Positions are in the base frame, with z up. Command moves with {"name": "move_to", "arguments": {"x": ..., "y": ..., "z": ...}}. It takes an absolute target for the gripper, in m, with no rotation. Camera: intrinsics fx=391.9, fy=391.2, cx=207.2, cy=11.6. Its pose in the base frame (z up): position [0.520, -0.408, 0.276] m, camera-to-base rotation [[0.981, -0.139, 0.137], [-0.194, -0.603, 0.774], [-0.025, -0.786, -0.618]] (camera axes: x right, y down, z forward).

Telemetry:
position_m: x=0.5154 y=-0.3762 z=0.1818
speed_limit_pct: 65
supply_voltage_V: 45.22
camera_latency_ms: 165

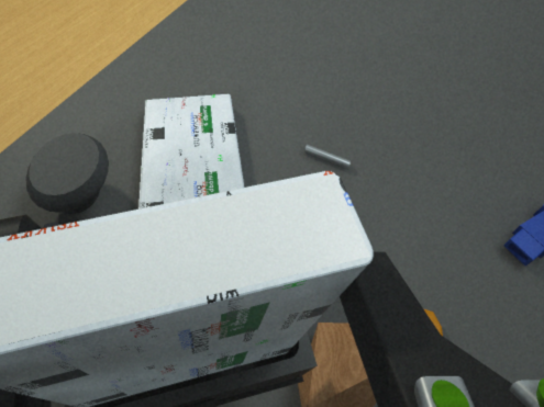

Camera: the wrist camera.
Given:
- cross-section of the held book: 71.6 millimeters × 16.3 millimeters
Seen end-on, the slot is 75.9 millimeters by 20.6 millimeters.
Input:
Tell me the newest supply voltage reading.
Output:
45.22 V

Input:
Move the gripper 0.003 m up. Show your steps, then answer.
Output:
Now at x=0.5154 y=-0.3762 z=0.1818
Move by x=0.0000 y=0.0000 z=0.0030
x: 0.5154 + 0.0000 = 0.5154
y: -0.3762 + 0.0000 = -0.3762
z: 0.1818 + 0.0030 = 0.1848
=> {"name": "move_to", "arguments": {"x": 0.5154, "y": -0.3762, "z": 0.1848}}

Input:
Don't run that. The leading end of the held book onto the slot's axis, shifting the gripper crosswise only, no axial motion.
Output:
{"name": "move_to", "arguments": {"x": 0.5169, "y": -0.3755, "z": 0.1819}}
